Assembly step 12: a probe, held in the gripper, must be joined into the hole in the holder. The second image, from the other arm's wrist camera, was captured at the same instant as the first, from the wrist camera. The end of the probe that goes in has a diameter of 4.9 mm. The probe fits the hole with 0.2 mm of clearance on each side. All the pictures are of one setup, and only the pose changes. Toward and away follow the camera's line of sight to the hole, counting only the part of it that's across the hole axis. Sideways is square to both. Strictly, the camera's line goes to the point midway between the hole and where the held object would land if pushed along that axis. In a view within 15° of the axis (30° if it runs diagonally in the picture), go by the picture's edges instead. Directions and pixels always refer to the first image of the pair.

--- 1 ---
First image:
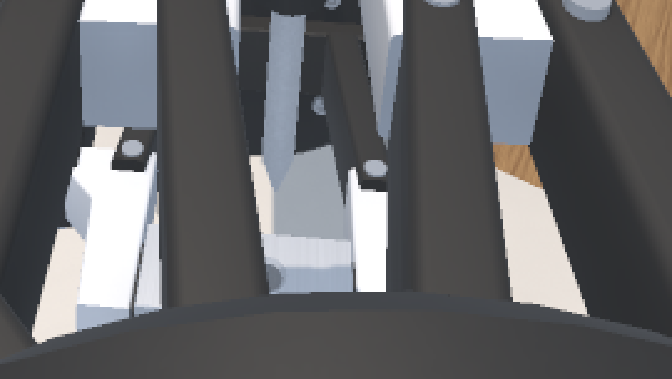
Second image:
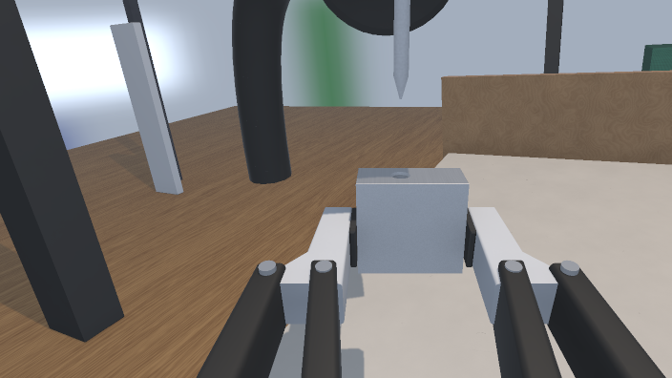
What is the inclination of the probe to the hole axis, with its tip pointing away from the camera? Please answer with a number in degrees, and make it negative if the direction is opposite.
-1
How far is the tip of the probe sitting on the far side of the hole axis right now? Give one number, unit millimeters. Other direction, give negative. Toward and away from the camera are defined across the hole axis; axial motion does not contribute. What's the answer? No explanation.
-3.8

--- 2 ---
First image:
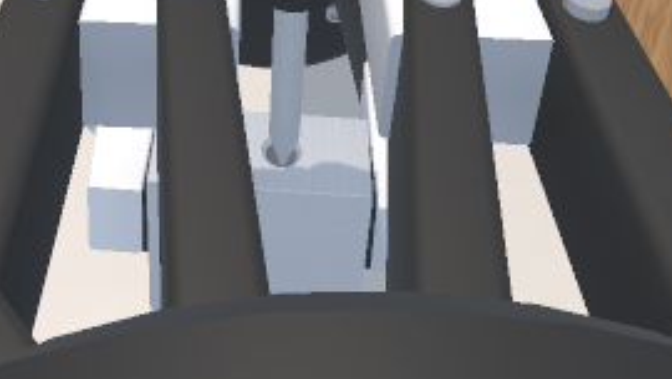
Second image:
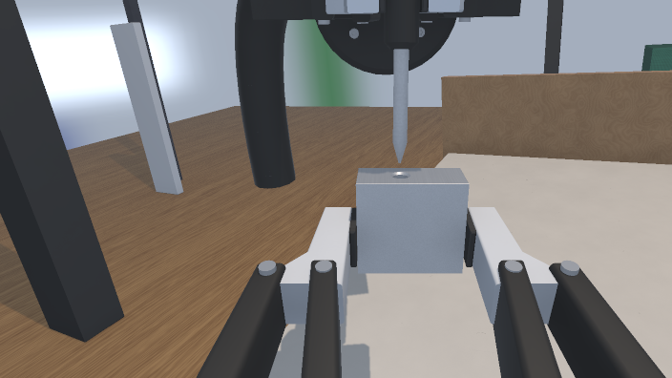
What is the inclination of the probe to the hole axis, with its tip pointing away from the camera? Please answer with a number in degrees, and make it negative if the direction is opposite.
4
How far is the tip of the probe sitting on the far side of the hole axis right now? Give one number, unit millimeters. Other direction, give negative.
-4.9

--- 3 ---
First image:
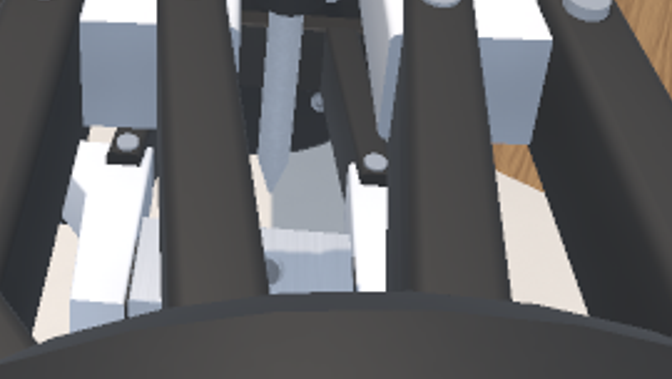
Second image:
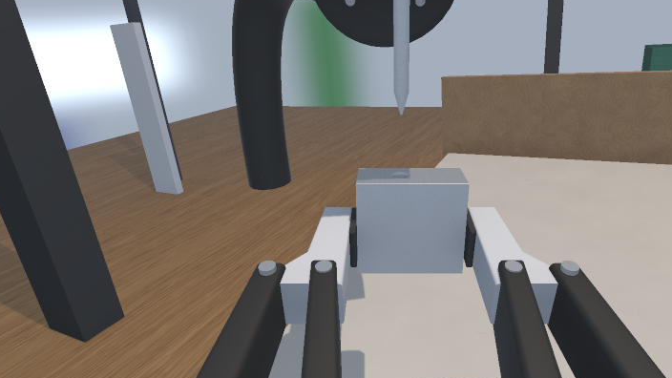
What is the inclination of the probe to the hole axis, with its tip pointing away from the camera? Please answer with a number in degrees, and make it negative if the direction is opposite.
0
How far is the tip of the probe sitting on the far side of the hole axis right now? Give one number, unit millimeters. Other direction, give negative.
-1.9

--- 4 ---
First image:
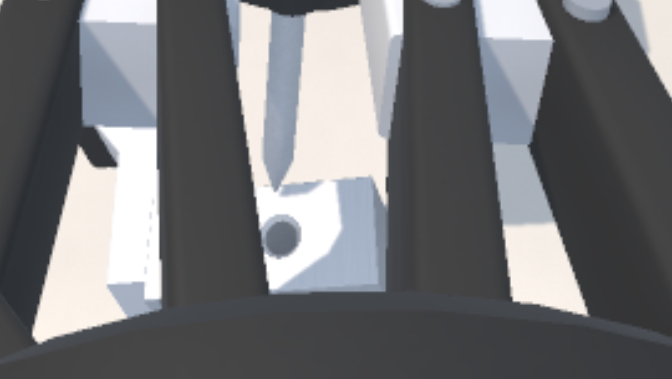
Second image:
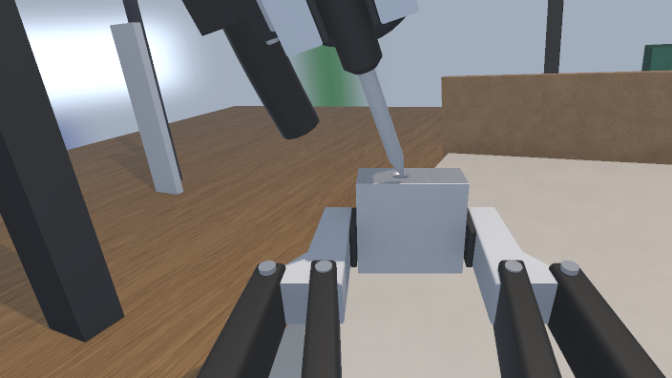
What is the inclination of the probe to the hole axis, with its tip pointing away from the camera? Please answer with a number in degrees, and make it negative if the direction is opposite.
-6
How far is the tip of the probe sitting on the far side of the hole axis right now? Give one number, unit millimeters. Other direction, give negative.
5.7

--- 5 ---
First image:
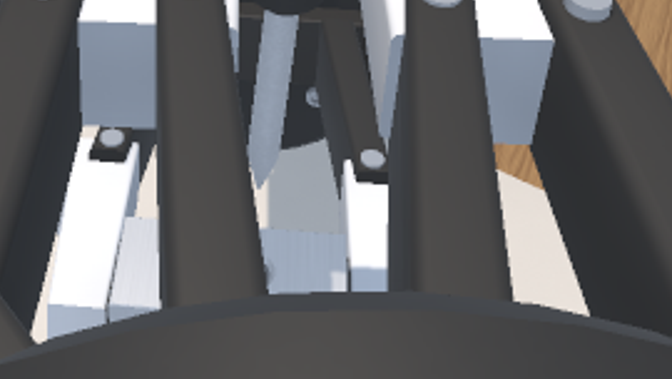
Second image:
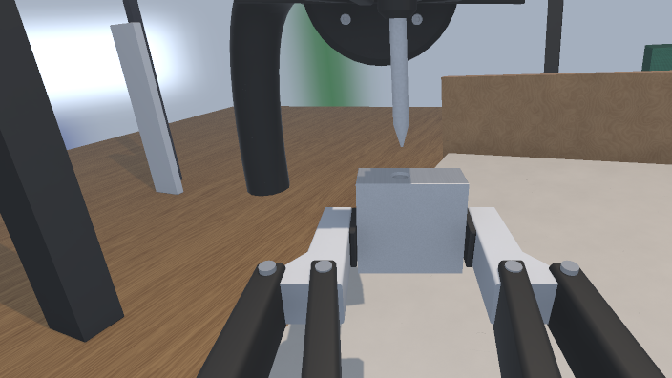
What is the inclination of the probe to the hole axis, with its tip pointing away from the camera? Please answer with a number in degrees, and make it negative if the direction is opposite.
0
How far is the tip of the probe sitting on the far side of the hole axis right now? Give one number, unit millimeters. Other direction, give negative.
5.9
